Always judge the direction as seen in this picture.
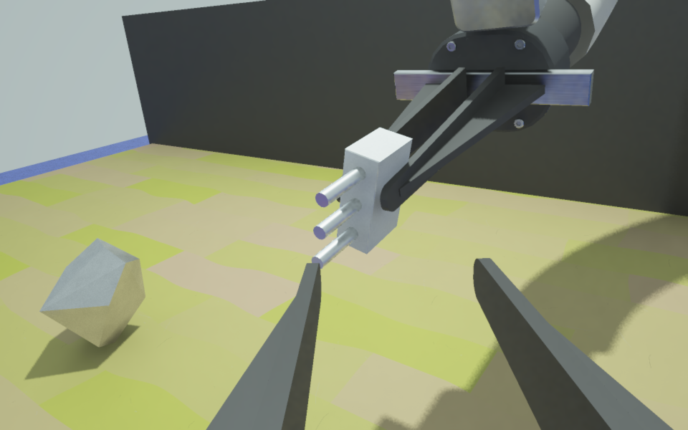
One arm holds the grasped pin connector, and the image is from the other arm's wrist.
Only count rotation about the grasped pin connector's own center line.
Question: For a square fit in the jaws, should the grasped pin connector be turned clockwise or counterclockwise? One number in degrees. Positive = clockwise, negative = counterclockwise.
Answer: -14
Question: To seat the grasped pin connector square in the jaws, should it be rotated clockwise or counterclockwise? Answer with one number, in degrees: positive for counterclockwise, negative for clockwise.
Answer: +14
